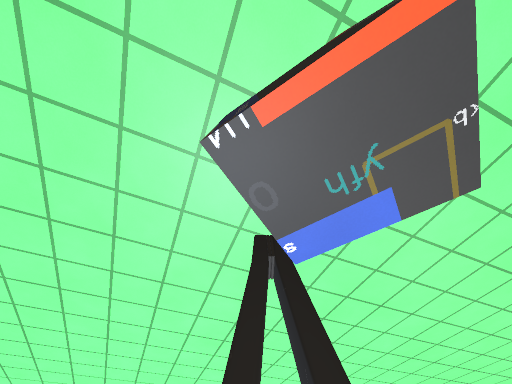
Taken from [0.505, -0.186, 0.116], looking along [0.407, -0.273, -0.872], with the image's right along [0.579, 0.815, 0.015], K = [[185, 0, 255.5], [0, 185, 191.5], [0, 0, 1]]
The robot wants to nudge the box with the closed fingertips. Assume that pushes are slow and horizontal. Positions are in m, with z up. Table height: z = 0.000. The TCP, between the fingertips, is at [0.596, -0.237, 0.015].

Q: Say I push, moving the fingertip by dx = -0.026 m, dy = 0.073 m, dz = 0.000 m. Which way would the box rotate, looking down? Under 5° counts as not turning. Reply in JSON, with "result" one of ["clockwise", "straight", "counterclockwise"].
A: {"result": "counterclockwise"}

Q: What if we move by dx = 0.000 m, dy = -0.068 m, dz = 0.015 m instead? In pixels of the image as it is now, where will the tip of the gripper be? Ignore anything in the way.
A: [197, 298]
